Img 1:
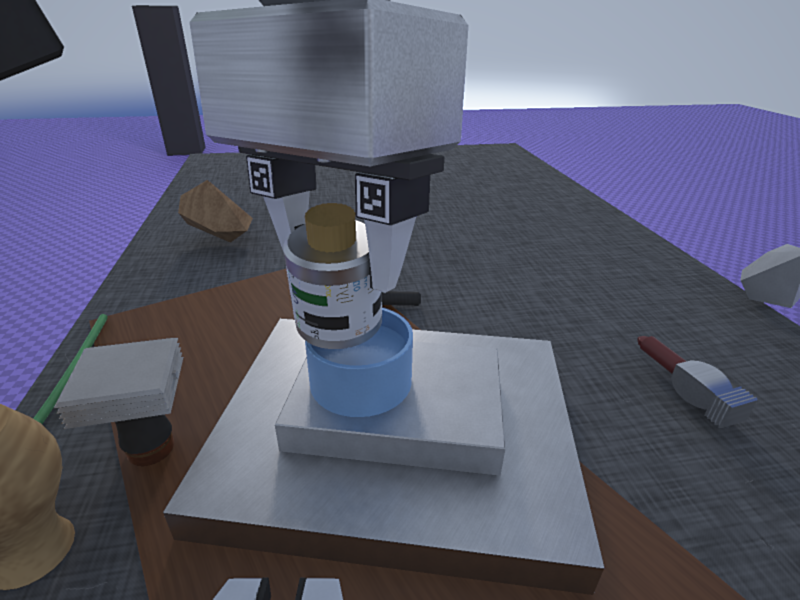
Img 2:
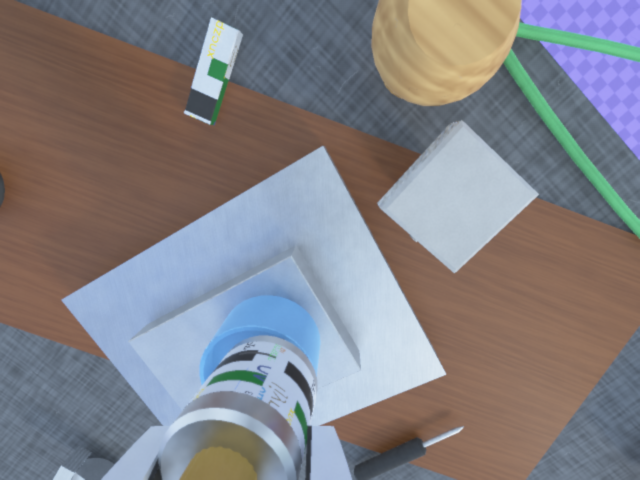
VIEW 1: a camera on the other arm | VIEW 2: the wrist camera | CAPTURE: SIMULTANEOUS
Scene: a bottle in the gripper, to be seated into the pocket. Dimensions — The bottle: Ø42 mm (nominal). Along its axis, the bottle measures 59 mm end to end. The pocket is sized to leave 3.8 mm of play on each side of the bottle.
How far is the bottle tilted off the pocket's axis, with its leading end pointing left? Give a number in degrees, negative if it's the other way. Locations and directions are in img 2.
-5
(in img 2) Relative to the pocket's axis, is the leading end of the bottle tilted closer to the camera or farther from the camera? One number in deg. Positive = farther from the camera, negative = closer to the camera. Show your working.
If it were straight, the bottle would be seen about 41° from end-on
It's seen about 37° from end-on
Its back end leans 41 - 37 = 4° closer to the camera, so its leading end points farther from the camera
So: 4
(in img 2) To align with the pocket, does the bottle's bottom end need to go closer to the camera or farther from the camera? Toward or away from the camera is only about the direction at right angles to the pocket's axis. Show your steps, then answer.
Img 2: leading end at [269, 379], pocket at [257, 378]
Img 1: leading end at [339, 322], pocket at [359, 333]
Let g be the gap along the axis, d the offset away from img 2's camera, and s the offset to the right in img 2
s ≈ 5.3 mm
In img 2 it looks -1.5 mm out along the axis: 0.66 g + 0.75 d - 0.02 s = -1.5
In img 1 it looks -9.5 mm across the axis (right is positive): 0.87 d - 0.49 s = -9.5
Solving: g = 6.9 mm, d = -7.9 mm
So: Farther
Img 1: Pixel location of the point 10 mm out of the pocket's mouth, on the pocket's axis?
[358, 317]
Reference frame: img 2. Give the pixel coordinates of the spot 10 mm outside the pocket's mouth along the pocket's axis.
[251, 394]
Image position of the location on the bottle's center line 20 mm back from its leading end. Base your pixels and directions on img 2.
[254, 411]
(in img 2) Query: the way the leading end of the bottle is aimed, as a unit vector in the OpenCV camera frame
[0.13, -0.18, 0.98]
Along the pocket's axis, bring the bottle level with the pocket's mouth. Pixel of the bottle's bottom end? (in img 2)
[273, 368]
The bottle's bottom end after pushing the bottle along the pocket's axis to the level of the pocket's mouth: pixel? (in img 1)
[340, 333]
